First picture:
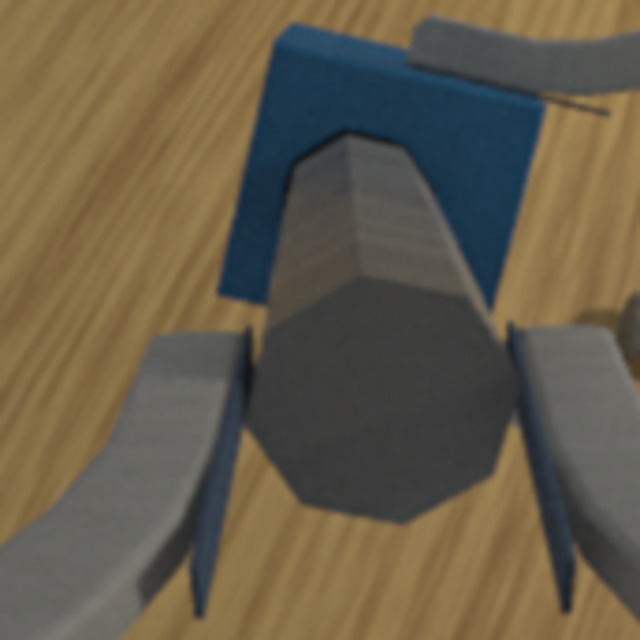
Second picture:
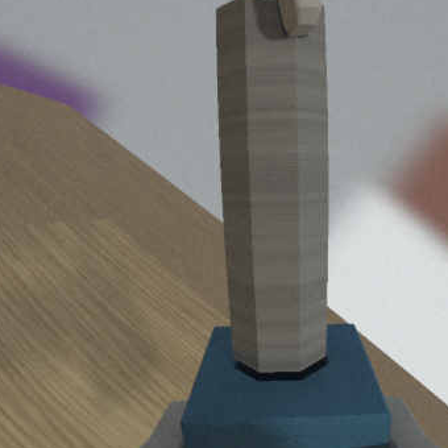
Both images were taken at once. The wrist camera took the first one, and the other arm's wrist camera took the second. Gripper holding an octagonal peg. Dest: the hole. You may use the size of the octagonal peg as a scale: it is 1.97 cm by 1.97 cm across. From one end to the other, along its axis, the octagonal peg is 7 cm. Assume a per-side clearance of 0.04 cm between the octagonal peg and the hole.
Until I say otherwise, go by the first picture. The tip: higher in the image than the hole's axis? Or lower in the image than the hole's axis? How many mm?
0.0 mm
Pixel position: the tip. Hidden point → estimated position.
(358, 209)
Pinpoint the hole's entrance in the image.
(355, 206)
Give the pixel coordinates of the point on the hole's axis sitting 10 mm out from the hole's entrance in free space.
(357, 222)
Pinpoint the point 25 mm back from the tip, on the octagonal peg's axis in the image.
(364, 255)
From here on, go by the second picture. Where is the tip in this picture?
(279, 348)
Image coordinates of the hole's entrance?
(279, 355)
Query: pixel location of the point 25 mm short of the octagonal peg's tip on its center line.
(276, 236)
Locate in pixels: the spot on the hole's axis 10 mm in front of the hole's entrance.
(278, 314)
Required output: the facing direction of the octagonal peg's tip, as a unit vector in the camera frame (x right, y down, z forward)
[0.03, 0.93, 0.37]
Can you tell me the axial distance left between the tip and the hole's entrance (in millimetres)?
2.0
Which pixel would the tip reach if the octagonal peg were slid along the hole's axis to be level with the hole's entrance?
(279, 355)
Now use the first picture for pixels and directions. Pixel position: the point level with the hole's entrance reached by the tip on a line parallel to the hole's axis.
(358, 207)
